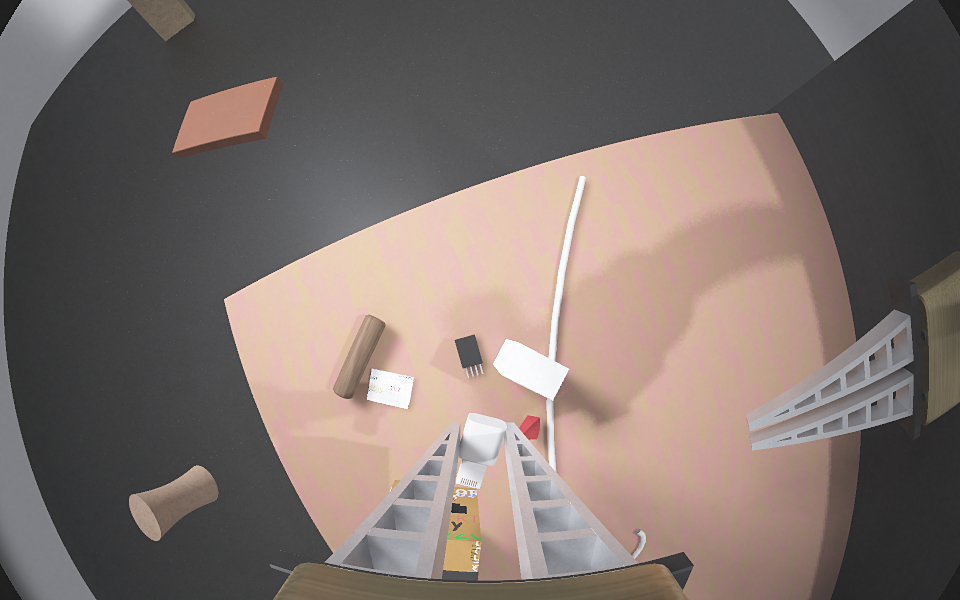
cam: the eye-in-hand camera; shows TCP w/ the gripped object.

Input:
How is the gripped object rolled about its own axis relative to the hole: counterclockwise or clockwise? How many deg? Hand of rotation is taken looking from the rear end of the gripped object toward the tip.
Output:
2 deg clockwise
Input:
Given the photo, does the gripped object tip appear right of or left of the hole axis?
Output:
Right
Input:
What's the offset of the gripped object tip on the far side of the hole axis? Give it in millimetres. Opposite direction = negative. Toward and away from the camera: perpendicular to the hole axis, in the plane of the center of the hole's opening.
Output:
+10
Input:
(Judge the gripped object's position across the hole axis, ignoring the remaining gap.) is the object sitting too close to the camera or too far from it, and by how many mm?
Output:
too far from the camera, 10 mm
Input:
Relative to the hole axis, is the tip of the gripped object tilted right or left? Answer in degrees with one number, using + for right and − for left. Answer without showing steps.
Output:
-10
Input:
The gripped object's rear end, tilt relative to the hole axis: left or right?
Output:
Right
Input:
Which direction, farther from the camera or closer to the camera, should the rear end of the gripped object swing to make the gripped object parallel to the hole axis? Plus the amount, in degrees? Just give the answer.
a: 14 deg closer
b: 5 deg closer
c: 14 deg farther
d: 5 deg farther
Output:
d
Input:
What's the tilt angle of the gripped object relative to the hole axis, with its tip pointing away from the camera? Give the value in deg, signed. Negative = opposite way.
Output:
+5
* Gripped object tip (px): (467, 483)
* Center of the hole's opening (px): (453, 508)
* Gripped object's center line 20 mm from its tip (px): (478, 448)
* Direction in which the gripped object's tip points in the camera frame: [-0.27, 0.96, 0.00]
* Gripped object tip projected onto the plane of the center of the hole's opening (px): (466, 500)
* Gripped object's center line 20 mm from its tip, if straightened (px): (471, 446)
